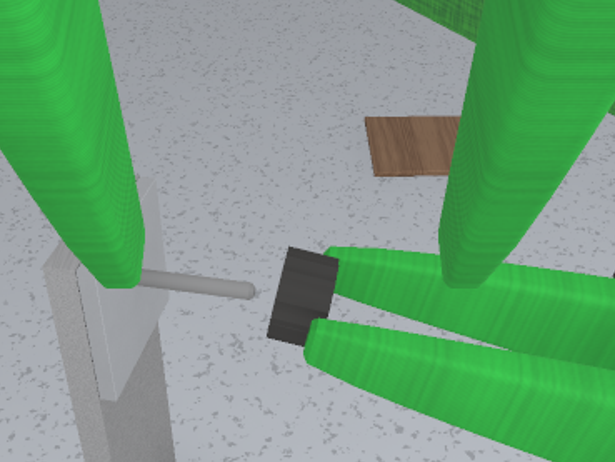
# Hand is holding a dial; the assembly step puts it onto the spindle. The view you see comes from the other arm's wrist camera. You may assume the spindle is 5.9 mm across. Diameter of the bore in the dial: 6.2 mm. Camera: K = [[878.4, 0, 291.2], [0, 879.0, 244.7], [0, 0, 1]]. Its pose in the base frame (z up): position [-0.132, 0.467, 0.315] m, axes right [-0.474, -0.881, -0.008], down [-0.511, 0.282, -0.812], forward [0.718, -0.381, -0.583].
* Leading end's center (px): (277, 291)
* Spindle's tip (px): (254, 291)
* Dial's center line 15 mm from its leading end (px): (321, 302)
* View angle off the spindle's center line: 78 degrees
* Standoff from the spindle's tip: 0.71 cm
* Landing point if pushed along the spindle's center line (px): (256, 289)
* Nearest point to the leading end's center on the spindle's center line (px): (275, 294)
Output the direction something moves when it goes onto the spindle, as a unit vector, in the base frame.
[0.65, 0.76, 0.00]
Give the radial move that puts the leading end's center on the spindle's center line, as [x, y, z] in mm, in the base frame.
[-1.9, 1.6, 0.7]
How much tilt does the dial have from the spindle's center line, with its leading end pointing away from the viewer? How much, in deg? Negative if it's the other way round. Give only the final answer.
-11
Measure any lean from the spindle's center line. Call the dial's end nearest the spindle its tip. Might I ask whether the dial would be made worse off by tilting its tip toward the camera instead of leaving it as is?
Yes
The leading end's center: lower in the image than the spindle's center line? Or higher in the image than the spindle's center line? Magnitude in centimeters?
Higher, 0.10 cm
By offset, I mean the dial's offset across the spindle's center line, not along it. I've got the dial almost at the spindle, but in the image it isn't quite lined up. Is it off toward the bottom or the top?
top
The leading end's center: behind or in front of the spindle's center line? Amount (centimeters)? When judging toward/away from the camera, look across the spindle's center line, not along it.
Can't tell exactly from this view: somewhere between 0.20 cm in front and 0.90 cm behind. A closer look or another angle would help.
